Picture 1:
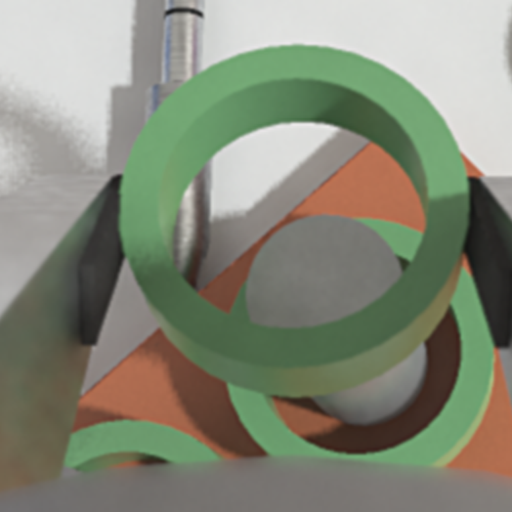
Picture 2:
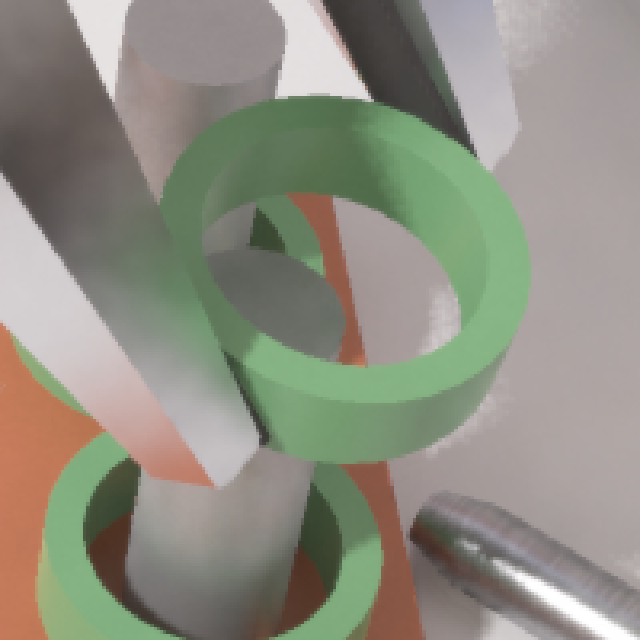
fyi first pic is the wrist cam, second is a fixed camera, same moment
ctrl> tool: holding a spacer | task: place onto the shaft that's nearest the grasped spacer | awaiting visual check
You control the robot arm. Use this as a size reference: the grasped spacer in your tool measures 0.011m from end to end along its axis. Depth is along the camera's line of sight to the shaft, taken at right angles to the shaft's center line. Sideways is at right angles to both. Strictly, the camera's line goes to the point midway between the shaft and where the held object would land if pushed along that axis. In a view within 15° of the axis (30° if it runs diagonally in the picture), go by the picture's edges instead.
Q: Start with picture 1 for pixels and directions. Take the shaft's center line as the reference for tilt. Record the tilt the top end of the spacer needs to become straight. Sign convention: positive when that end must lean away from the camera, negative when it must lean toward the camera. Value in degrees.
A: -4°
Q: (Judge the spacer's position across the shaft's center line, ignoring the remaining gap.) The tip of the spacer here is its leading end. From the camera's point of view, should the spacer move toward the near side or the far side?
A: Toward the near side.
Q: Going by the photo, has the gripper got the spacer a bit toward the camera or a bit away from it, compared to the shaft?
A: A bit away from the camera, 6.3 mm.
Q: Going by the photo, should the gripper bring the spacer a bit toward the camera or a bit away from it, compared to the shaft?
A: A bit toward the camera, 6.3 mm.
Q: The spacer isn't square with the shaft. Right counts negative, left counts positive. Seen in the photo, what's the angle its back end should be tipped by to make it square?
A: 7°
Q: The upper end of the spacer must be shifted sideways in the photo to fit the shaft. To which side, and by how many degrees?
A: Left, 7°
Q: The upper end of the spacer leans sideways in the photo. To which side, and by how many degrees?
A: Right, 7°
